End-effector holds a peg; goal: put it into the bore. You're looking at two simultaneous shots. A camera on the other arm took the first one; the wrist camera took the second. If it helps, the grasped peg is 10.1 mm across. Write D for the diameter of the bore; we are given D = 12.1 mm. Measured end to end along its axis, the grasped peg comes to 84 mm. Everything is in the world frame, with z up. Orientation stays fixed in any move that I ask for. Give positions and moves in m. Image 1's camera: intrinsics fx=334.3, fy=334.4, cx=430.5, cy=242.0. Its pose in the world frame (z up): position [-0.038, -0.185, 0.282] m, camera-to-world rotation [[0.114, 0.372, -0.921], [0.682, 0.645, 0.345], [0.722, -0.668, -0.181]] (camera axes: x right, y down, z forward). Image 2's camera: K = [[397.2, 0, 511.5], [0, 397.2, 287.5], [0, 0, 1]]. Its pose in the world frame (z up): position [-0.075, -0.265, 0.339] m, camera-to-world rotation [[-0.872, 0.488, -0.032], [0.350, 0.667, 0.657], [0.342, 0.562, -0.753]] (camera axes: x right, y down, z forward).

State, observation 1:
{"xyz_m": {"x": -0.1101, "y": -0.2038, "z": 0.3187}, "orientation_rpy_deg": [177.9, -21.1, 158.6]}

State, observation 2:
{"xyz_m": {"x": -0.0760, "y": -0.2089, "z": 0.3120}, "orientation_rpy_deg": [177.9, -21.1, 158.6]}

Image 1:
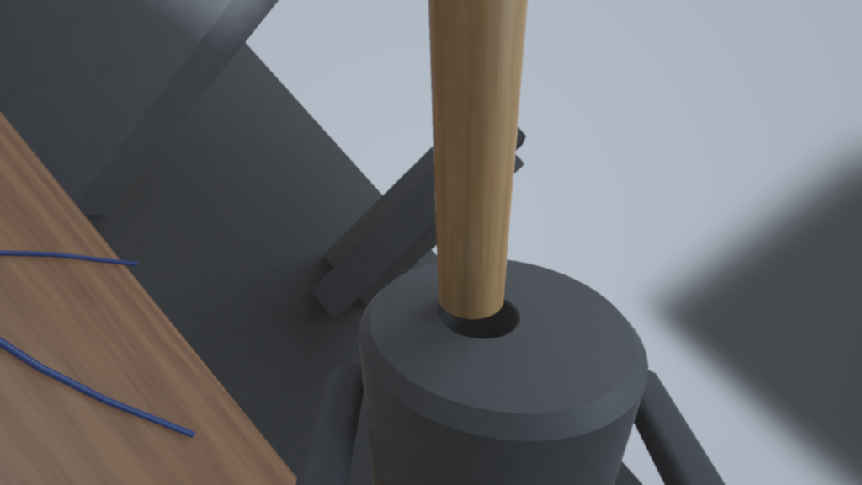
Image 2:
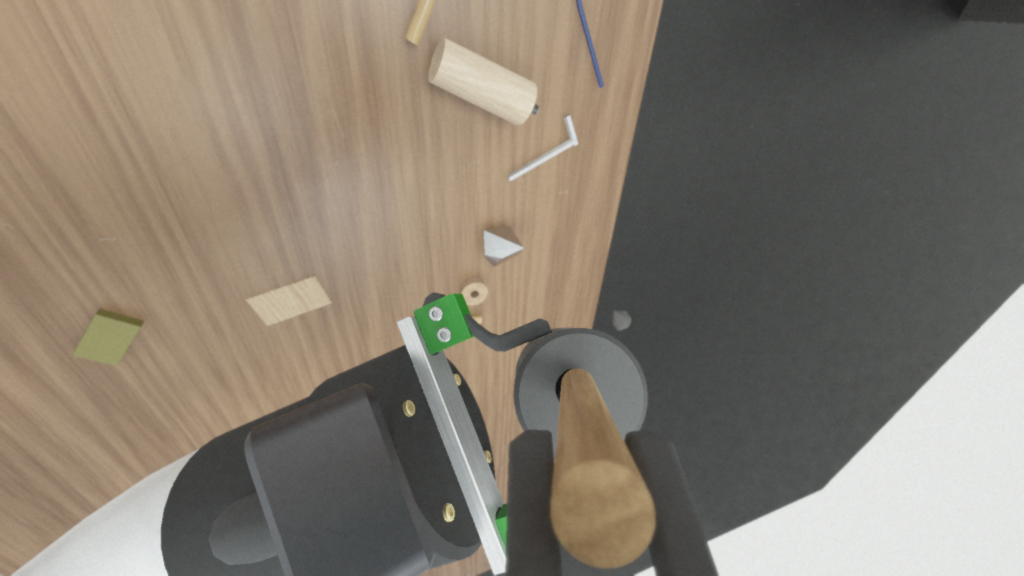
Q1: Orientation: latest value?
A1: [177.9, -21.1, 158.6]
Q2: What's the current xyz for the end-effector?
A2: {"x": -0.0760, "y": -0.2089, "z": 0.3120}
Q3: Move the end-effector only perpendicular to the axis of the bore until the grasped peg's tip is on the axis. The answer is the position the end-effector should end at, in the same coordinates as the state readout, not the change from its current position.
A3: {"x": -0.0747, "y": -0.2082, "z": 0.3127}
